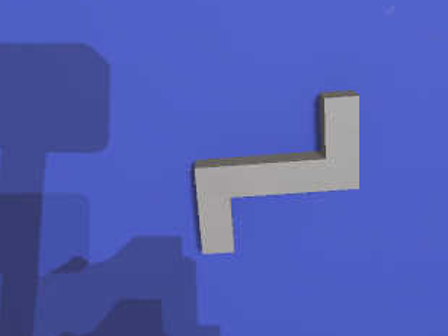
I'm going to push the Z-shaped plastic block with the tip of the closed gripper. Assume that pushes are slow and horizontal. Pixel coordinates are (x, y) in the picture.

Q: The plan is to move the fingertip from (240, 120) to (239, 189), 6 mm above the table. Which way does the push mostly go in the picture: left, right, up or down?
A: down

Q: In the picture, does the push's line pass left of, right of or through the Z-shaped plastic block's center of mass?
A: Left of it

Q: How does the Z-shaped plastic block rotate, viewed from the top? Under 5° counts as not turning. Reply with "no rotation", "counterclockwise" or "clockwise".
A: counterclockwise
